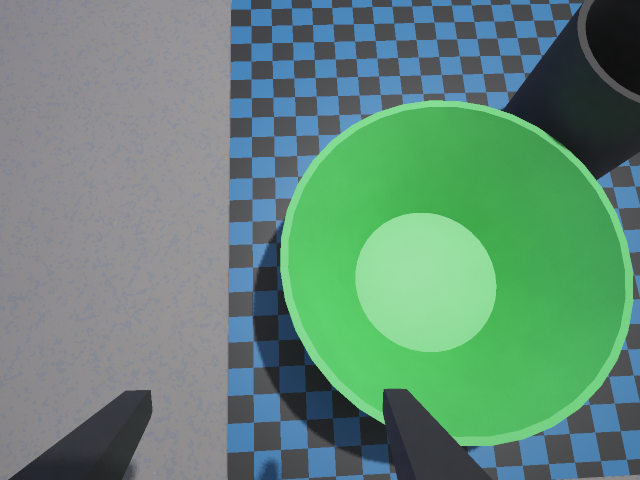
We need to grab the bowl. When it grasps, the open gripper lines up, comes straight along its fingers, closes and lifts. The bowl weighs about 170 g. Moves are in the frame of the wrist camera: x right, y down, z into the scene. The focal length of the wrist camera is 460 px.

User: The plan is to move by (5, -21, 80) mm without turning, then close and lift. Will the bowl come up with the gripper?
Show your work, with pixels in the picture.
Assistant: Open fingertips: (230, 287) and (368, 287)
Their height above the table: 63 mm
Way in: clear.
Between the pads: nothing. They close 2 mm short of it.
Answer: No.

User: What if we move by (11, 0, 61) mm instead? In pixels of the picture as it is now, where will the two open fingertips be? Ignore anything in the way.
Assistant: (237, 345) and (389, 345)

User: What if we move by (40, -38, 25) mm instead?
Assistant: (309, 249) and (499, 250)

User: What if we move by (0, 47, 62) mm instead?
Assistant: (210, 465) and (361, 463)

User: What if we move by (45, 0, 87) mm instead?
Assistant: (324, 331) and (456, 331)

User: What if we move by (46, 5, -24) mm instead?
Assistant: (336, 464) and (622, 461)

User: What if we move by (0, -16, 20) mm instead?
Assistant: (176, 321) and (373, 321)

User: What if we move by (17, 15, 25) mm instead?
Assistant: (236, 421) and (426, 420)
